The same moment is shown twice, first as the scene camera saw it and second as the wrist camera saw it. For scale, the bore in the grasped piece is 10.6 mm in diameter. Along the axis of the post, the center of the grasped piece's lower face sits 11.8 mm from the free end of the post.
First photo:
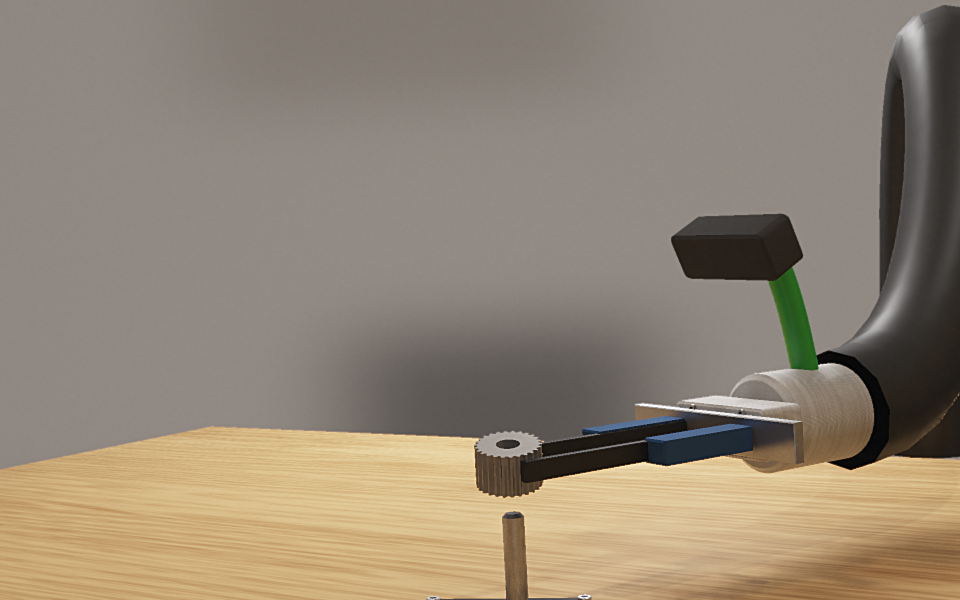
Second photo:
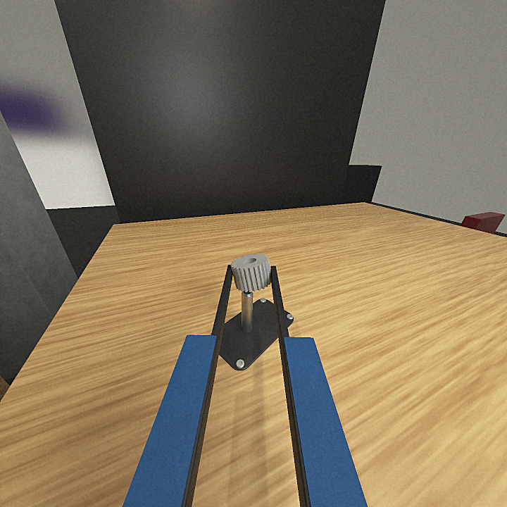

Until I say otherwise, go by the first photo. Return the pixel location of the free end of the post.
(512, 512)
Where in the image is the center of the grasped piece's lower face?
(509, 483)
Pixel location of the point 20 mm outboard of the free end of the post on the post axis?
(510, 467)
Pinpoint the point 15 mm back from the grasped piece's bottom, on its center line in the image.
(508, 451)
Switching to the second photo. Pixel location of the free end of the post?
(247, 291)
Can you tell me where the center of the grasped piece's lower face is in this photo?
(253, 282)
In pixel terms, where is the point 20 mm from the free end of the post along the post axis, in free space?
(247, 271)
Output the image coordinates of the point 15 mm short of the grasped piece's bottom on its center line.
(250, 265)
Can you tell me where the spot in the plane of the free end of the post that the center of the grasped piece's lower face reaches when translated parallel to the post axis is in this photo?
(253, 294)
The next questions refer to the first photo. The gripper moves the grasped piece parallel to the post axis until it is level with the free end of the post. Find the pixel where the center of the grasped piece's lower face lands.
(511, 510)
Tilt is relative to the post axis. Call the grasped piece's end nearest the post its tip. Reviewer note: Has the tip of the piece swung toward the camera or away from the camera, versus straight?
The tip has swung 14° away from the camera.
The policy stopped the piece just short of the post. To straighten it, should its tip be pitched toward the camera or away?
Its tip should be pitched toward the camera.
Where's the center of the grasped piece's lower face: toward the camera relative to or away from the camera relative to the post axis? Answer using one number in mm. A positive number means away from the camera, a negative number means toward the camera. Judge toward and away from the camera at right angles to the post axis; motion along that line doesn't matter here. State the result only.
+6
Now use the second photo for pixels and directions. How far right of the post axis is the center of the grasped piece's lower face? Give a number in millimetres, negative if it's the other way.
+5
